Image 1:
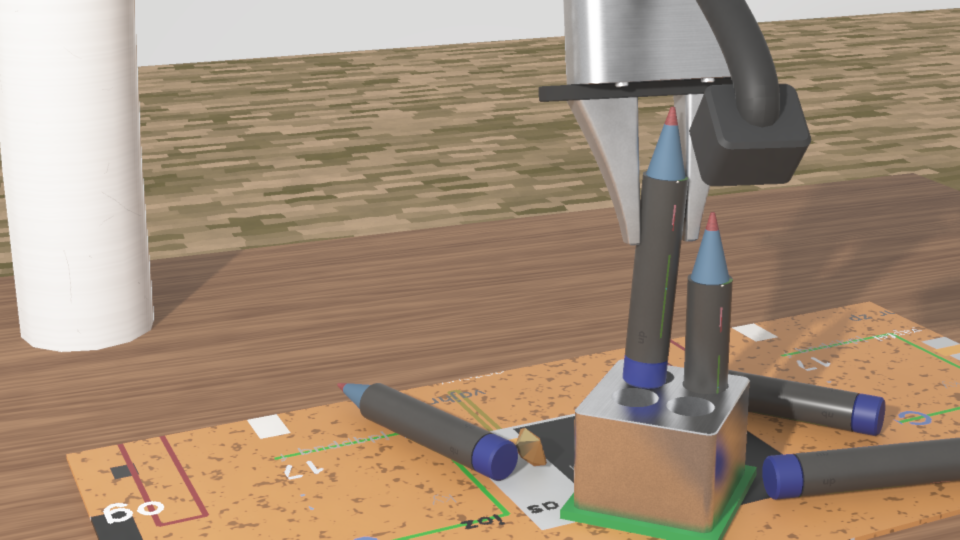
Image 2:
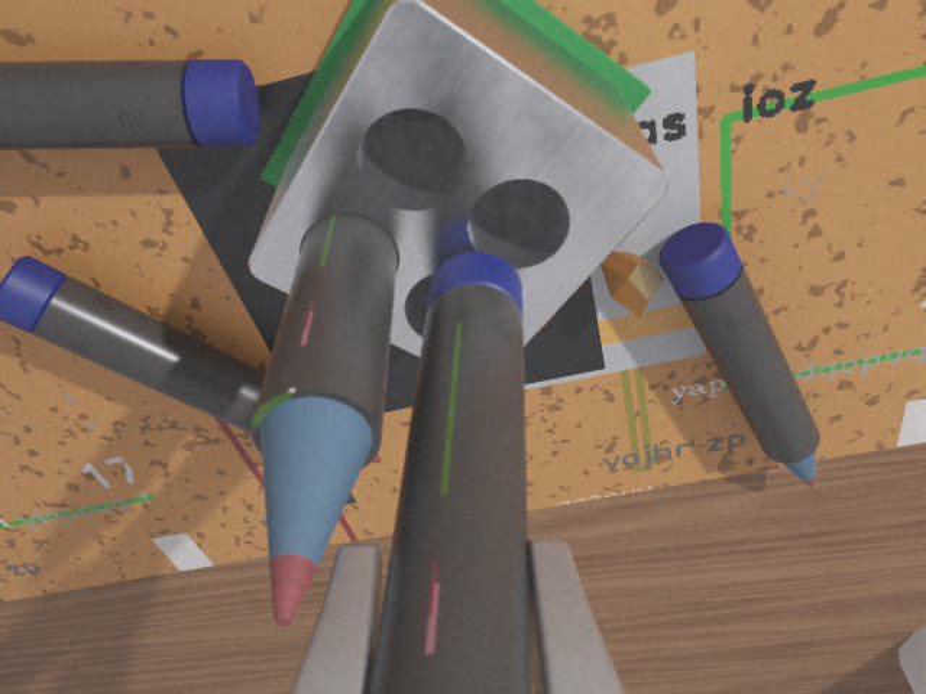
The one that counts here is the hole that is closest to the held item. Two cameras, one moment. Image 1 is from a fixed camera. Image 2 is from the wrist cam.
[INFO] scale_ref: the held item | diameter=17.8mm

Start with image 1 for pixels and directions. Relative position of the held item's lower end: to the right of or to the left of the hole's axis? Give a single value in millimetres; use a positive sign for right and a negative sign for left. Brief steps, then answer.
Leading end at [643, 381], hole at [651, 376]
Gap along the axis ≈ 0.8 mm
Pushed straight in, it lands at [643, 382]
Its miss has a component of 7.5 px left
Scale that way ≈ 2.46 px/mm
Offset = 7.5 / 2.46 = 3.0 mm
So: -3.0

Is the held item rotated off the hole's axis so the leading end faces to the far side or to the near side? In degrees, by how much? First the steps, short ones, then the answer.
Leading end at [643, 381]
50 mm back along its center line: [656, 264]
If it were straight, that would be at [647, 265]
The difference has a component of 1.0 px to the far side
At about 0.8 px/mm, that's 1.0 / 0.8 = 1.2 mm
Its rear end leans asin(1.2 / 50) = 1° that way, so its leading end points to the near side
So: 1° to the near side

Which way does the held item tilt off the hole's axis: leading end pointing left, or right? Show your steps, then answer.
Leading end at [643, 381]
50 mm back along its center line: [656, 264]
If it were straight, that would be at [647, 265]
The difference has a component of 9.2 px right
At about 2.54 px/mm, that's 9.2 / 2.54 = 3.6 mm
Its rear end leans asin(3.6 / 50) = 4° that way, so its leading end points left
So: left

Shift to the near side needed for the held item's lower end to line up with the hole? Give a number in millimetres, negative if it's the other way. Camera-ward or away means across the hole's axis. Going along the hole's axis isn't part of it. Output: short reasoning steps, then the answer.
Image 1: leading end at [643, 381], hole at [651, 376]
Image 2: leading end at [476, 288], hole at [451, 309]
Let g be the gap along the axis, d the offset away from image 1's camera, and s the offset to the right in image 1
s ≈ -3.1 mm
In image 1 it looks -2.0 mm out along the axis: 0.92 g + 0.39 d = -2.0
In image 2 it looks -4.0 mm out along the axis: 0.6 g + 0.76 d - 0.24 s = -4.0
Solving: g = 0.7 mm, d = -6.8 mm
So: -6.8
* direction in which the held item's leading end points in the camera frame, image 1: [-0.06, 0.95, 0.31]
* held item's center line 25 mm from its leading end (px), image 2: [471, 374]
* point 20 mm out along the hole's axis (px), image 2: [452, 376]
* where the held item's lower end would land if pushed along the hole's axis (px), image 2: [476, 286]
